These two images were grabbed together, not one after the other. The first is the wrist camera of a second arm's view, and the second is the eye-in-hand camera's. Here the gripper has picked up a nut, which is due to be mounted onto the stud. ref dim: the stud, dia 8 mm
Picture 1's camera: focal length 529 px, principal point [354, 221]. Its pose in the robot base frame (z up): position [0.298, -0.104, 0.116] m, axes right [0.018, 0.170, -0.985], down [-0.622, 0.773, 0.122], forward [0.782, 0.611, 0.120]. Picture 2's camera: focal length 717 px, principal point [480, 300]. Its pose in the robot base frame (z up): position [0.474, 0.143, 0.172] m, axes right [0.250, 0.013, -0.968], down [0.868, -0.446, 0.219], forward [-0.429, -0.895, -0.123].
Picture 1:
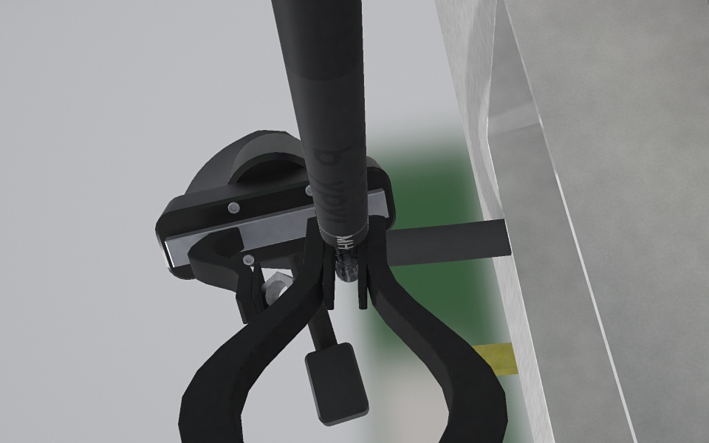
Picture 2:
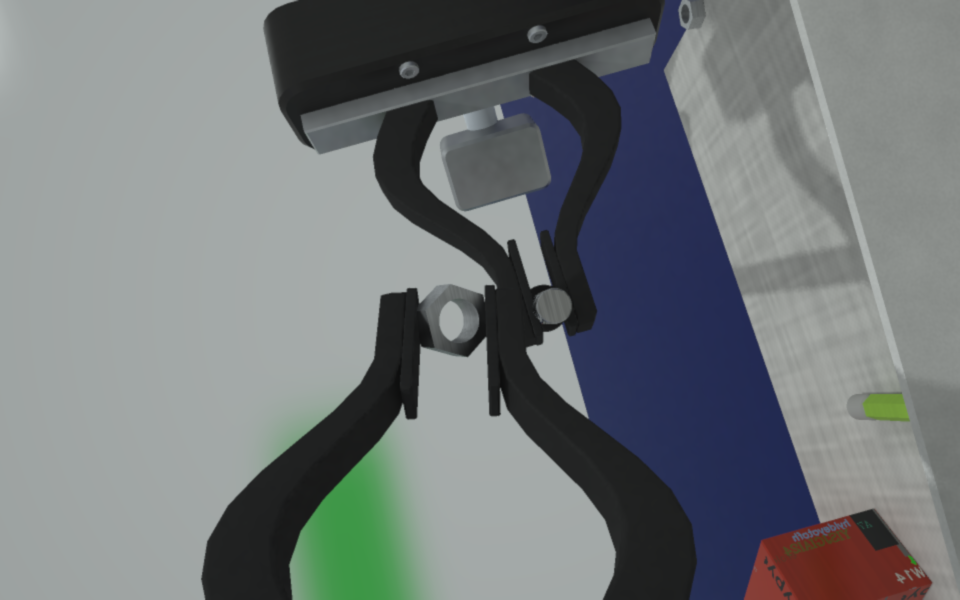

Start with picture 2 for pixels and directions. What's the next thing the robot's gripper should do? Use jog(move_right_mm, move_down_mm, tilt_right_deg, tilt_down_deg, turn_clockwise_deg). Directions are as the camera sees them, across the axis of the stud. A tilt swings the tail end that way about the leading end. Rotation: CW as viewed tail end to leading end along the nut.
jog(23.2, -3.3, -28, 0, 0)
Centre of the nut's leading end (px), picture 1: [276, 293]
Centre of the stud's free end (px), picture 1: [349, 270]
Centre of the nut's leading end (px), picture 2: [444, 320]
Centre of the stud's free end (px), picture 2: [554, 305]
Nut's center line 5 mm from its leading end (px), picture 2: [455, 320]
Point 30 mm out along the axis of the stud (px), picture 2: [570, 302]
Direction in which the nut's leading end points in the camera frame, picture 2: [-0.47, 0.03, 0.88]
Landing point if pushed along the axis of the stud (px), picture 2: [447, 321]
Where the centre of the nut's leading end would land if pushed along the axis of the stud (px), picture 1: [270, 282]
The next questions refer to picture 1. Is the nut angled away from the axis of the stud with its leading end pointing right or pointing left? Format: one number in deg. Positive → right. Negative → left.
-28
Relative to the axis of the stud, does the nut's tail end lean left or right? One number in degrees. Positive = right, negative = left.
28
